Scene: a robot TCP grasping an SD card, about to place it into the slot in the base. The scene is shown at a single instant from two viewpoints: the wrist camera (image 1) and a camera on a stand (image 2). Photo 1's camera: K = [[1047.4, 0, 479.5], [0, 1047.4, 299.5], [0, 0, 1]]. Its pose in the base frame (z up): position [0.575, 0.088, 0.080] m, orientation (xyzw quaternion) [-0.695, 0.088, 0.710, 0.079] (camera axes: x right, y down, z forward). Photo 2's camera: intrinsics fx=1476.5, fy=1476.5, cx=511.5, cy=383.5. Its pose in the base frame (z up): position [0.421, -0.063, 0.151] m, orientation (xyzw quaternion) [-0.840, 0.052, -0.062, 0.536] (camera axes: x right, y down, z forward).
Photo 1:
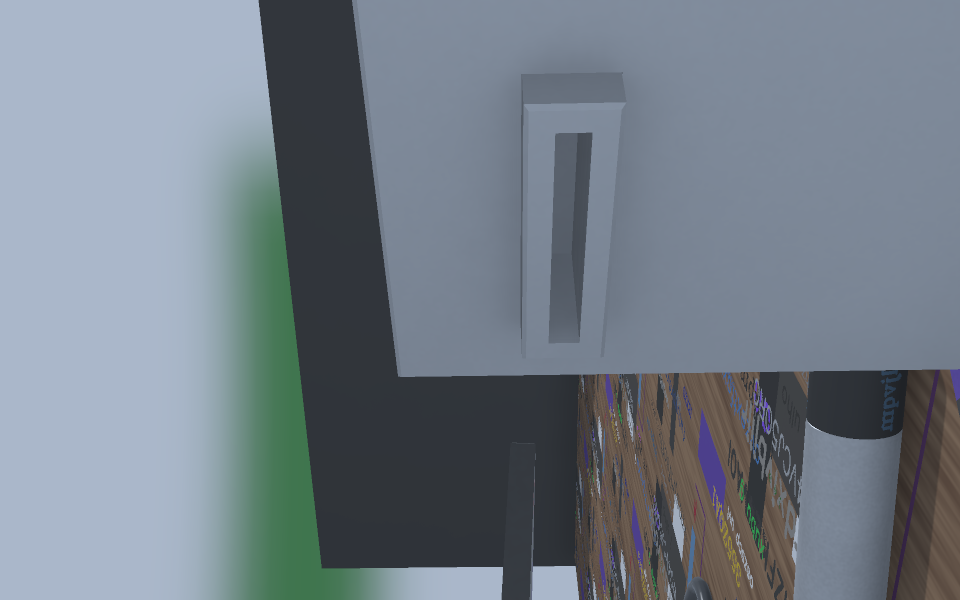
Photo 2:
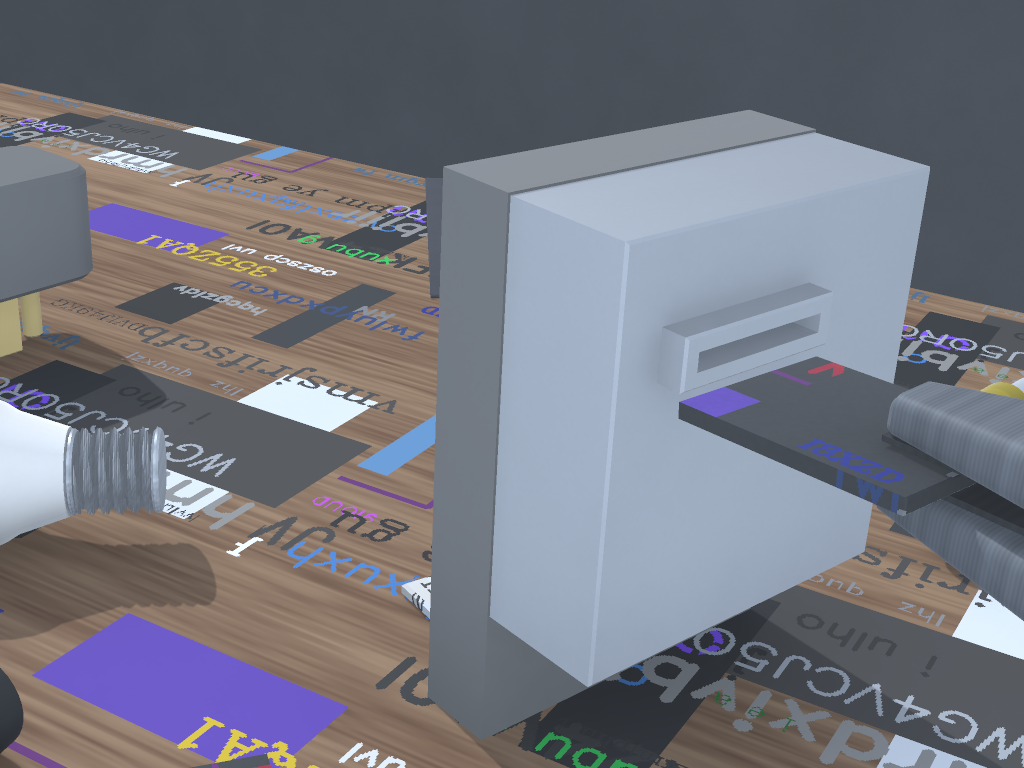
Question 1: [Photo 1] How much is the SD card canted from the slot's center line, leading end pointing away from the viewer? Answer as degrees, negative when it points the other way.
-1
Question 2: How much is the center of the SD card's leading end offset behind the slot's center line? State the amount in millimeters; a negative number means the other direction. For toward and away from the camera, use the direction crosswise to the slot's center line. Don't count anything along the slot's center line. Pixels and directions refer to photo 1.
19.8
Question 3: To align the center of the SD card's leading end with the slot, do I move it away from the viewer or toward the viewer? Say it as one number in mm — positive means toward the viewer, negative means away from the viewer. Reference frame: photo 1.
19.8
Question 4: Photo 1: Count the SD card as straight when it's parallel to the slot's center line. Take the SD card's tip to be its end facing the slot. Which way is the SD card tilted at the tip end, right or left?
Right
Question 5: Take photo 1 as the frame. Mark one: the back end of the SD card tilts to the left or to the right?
left
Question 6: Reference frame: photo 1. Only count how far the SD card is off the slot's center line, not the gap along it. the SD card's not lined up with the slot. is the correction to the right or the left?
to the right
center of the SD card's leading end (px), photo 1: (522, 518)
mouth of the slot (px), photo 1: (568, 248)
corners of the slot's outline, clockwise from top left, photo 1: (555, 133), (592, 132), (579, 342), (548, 343)
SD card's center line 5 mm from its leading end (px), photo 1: (520, 567)
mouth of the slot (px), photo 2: (761, 342)
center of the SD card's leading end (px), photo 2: (748, 385)
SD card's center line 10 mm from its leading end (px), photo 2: (813, 411)
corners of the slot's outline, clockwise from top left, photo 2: (699, 352), (820, 312), (818, 332), (697, 373)
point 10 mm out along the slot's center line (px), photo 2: (818, 366)
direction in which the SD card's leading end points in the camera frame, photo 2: [-0.63, -0.29, 0.72]
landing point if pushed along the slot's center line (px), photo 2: (660, 344)
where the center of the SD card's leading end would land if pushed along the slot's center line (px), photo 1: (518, 394)
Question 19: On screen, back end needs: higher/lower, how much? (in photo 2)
Lower, 3°
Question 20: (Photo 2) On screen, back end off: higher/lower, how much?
Higher, 3°
